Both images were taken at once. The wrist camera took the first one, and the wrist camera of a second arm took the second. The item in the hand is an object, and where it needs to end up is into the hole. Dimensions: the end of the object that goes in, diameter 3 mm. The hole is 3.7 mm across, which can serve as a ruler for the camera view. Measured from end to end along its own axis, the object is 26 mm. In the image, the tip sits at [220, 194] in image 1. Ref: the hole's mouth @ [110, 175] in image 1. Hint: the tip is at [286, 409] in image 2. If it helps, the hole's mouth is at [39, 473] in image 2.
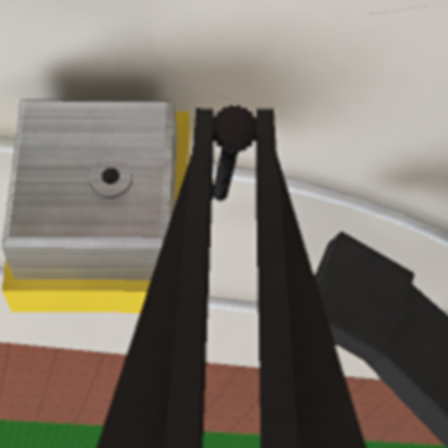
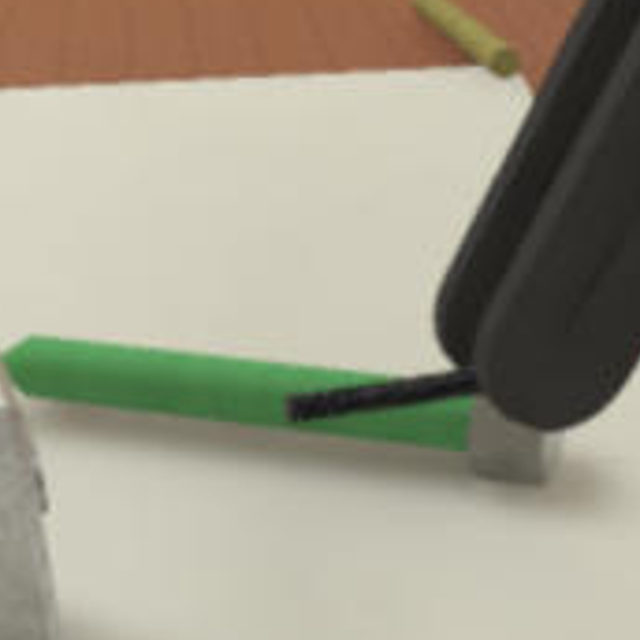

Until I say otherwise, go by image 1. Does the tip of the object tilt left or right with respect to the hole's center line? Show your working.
Tip at [220, 194]
20 mm back along its center line: [231, 141]
If it were straight, that would be at [219, 141]
The difference has a component of 12.3 px right
At about 6.23 px/mm, that's 12.3 / 6.23 = 2.0 mm
Its rear end leans asin(2.0 / 20) = 6° that way, so its tip points left
Answer: left
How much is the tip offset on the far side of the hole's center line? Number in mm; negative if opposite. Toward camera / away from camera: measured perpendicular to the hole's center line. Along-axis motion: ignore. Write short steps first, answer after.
Image 1: tip at [220, 194], hole at [110, 175]
Image 2: tip at [286, 409], hole at [39, 473]
Let g be the gap along the axis, d the offset away from image 1's camera, and s the offset to the right in image 1
s ≈ 19.6 mm
In image 1 it looks -7.1 mm out along the axis: 0.44 g + 0.89 d - 0.09 s = -7.1
In image 2 it looks 22.5 mm out along the axis: 1.0 g - 0.05 d + 0.07 s = 22.5
Solving: g = 20.3 mm, d = -16.0 mm
Answer: -16.0
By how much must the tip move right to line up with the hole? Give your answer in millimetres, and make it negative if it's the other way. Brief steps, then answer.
Tip at [220, 194], hole at [110, 175]
Gap along the axis ≈ 20.5 mm
Pushed straight in, it lands at [220, 239]
Its miss has a component of 102.2 px right
Scale that way ≈ 5.22 px/mm
Offset = 102.2 / 5.22 = 19.6 mm
Answer: -19.6
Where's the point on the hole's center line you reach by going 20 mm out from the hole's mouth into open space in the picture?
[101, 127]
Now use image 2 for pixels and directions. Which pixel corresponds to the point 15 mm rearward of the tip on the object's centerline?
[446, 386]
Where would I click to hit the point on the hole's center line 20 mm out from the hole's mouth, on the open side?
[228, 435]
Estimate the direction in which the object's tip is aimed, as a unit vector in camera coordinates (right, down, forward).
[-0.97, 0.17, -0.20]
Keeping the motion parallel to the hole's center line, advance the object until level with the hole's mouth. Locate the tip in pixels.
[60, 454]
